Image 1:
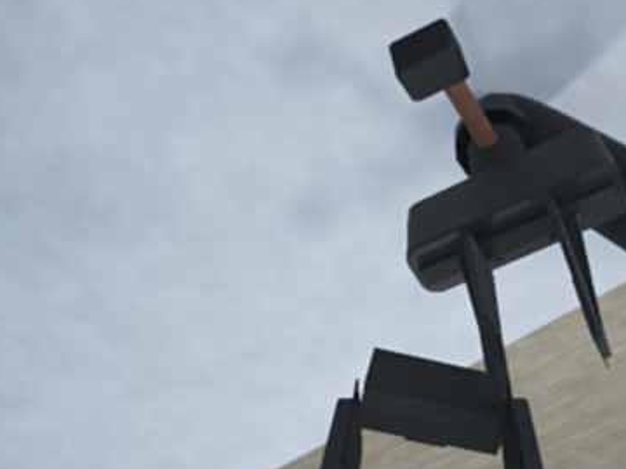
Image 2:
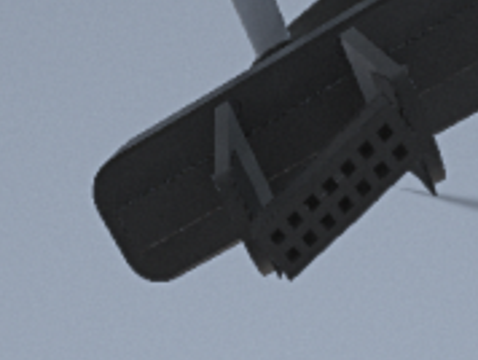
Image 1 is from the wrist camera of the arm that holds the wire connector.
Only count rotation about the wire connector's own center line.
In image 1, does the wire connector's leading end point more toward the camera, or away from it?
away
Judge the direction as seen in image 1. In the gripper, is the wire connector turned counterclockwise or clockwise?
clockwise
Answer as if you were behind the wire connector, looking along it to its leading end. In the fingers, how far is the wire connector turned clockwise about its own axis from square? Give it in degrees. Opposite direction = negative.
15.1
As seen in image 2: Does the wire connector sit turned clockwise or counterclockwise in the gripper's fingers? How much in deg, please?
15.1° counterclockwise
